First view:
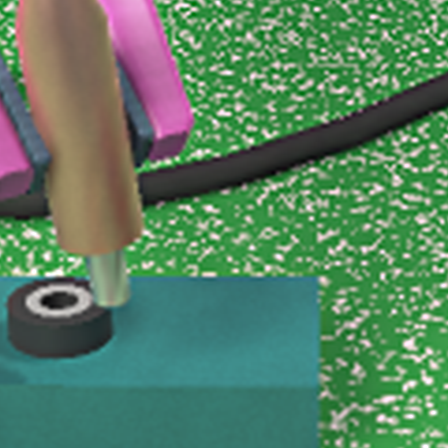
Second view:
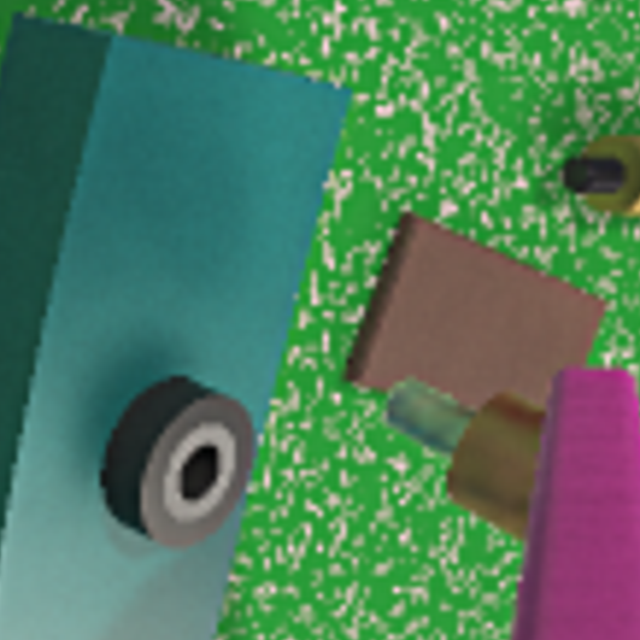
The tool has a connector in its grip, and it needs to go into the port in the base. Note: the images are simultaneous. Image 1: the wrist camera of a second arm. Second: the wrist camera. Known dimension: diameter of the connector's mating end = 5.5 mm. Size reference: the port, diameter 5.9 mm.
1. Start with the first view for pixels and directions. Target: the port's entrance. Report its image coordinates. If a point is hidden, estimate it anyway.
(59, 300)
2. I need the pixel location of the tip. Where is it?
(113, 301)
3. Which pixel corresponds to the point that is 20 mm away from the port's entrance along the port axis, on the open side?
(52, 177)
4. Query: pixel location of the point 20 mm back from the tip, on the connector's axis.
(89, 175)
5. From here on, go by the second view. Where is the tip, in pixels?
(395, 399)
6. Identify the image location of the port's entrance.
(199, 472)
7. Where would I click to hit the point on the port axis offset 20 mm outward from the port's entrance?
(360, 550)
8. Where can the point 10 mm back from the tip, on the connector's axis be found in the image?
(475, 443)
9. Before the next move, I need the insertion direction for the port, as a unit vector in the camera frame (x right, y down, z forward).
[-0.84, -0.37, 0.40]
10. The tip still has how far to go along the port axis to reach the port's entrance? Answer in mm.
8.7 mm
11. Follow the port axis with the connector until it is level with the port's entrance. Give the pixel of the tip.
(329, 371)
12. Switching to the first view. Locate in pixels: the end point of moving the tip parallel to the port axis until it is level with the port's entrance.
(115, 356)
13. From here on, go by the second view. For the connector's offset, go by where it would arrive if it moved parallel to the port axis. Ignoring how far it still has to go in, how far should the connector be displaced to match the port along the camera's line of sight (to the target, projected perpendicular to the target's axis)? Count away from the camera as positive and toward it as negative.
-13.0 mm
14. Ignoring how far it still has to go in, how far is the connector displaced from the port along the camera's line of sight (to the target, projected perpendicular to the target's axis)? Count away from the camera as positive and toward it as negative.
+13.0 mm
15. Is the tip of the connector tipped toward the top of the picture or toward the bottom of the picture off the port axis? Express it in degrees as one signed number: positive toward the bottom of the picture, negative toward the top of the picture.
-5
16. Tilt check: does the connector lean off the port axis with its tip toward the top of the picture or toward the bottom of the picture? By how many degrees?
5 degrees up
